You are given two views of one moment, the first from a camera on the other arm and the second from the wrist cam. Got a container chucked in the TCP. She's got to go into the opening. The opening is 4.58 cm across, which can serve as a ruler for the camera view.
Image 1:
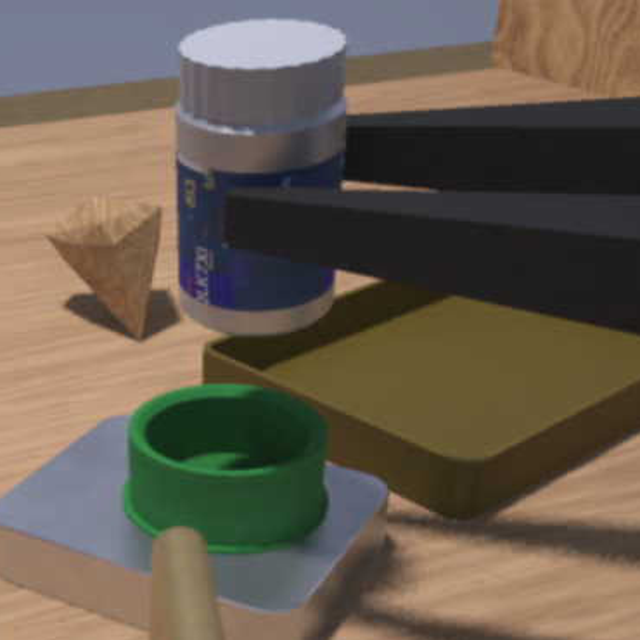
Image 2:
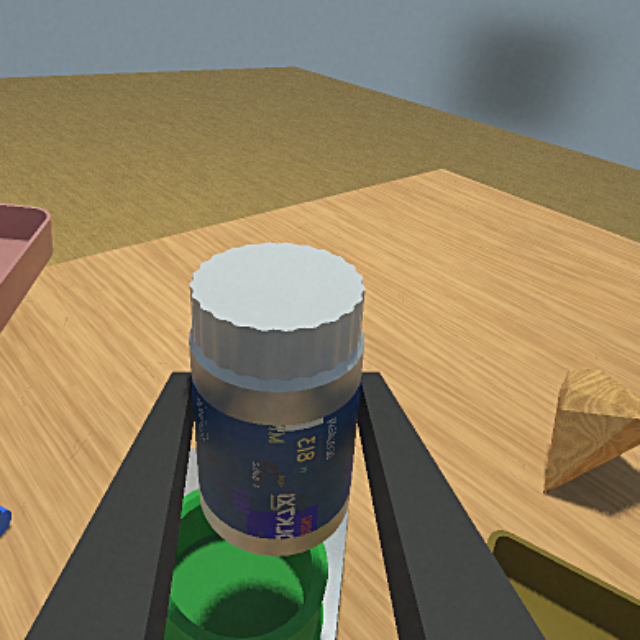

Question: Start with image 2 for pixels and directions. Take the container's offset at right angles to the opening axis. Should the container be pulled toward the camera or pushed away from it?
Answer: pushed
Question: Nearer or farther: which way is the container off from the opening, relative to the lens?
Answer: Nearer
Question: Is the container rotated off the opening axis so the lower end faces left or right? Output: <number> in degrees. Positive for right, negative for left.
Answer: 6.3
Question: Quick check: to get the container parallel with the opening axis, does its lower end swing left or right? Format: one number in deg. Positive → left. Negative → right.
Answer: 6.3
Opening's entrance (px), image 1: (227, 426)
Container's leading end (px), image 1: (255, 303)
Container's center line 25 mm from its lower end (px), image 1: (257, 213)
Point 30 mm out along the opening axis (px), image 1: (231, 324)
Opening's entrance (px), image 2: (239, 554)
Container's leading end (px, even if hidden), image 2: (274, 492)
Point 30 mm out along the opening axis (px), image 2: (249, 485)
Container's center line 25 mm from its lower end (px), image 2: (275, 422)
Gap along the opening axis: 33.9 mm
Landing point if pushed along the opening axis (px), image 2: (260, 570)
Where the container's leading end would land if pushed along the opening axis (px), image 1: (249, 418)
